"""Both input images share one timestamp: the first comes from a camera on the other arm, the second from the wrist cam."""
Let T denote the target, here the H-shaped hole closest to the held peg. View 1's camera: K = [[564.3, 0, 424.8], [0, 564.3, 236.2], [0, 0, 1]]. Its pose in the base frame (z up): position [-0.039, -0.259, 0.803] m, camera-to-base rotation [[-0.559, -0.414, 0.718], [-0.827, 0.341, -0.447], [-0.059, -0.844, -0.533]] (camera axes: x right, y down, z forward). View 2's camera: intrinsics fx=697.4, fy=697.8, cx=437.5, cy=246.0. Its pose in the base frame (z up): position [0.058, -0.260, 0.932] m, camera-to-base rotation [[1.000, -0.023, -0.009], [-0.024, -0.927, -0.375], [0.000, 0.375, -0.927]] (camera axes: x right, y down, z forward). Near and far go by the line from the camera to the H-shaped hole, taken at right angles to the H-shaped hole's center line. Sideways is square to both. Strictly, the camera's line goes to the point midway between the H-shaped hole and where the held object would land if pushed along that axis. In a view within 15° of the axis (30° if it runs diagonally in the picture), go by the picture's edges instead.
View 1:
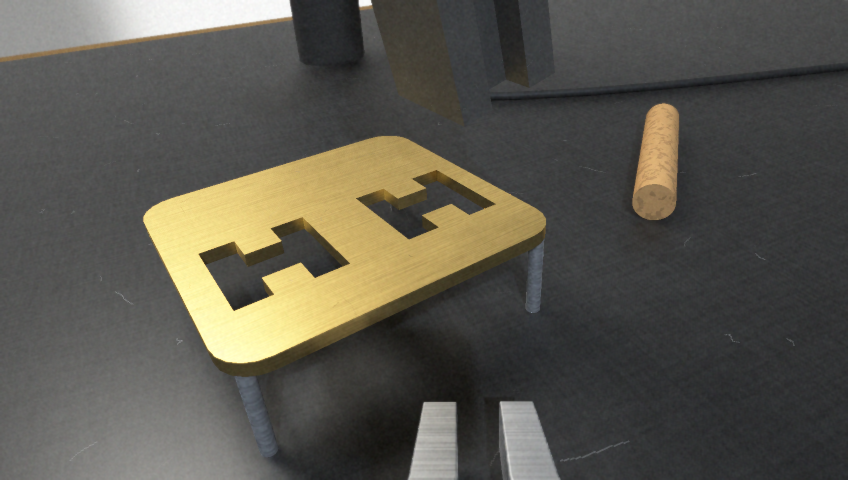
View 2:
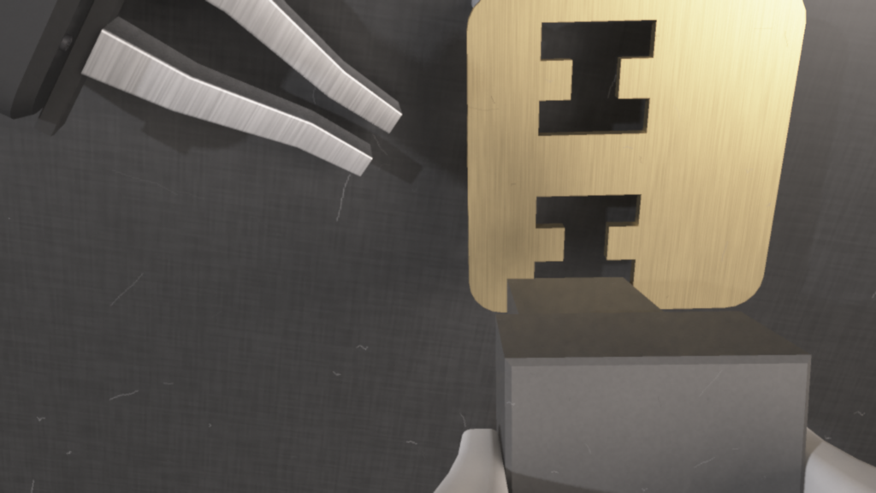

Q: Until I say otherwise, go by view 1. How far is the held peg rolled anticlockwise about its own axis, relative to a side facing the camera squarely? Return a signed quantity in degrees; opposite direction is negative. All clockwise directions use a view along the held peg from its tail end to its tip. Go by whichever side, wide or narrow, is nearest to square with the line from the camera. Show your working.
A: Across its tip, its midline runs from [429, 109] to [515, 60]
Square to the camera, that would run from [419, 97] to [529, 71]
So it's rolled about 34° anticlockwise
Answer: +34

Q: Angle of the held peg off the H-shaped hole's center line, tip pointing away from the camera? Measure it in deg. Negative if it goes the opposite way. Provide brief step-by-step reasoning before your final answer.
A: If it were straight, the held peg would be seen about 73° from end-on
It's seen about 64° from end-on
Its tail end leans 73 - 64 = 9° nearer to the camera, so its tip points further from the camera
Answer: +9

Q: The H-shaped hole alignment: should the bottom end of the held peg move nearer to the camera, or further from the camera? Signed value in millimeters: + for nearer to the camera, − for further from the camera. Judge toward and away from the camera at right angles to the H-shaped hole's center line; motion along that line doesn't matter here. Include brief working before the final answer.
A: View 1: tip at [473, 84], H-shaped hole at [424, 201]
View 2: tip at [564, 333], H-shaped hole at [585, 244]
Let g be the gap along the axis, d the offset away from view 1's camera, and s the offset to the right in view 1
s ≈ 17.4 mm
In view 1 it looks 33.7 mm out along the axis: 0.88 g + 0.48 d - 0.02 s = 33.7
In view 2 it looks 20.6 mm out along the axis: 0.42 g + 0.81 d + 0.41 s = 20.6
Solving: g = 41.3 mm, d = -4.8 mm
Answer: -4.8

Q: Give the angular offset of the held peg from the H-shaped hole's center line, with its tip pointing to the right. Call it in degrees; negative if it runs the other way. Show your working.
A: Tip at [473, 84]
20 mm back along its center line: [460, 18]
If it were straight, that would be at [472, 13]
The difference has a component of 12.6 px to the left
At about 3.62 px/mm, that's 12.6 / 3.62 = 3.5 mm
Its tail end leans asin(3.5 / 20) = 10° that way, so its tip points to the right
Answer: +10
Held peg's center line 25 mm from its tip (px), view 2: [578, 360]
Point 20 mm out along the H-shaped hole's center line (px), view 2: [598, 267]
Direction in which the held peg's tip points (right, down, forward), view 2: [0.03, -0.15, 0.99]
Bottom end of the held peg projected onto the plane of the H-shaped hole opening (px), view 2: [544, 275]
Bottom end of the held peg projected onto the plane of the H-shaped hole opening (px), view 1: [475, 205]

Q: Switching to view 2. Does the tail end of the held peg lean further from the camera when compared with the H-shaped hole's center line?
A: No
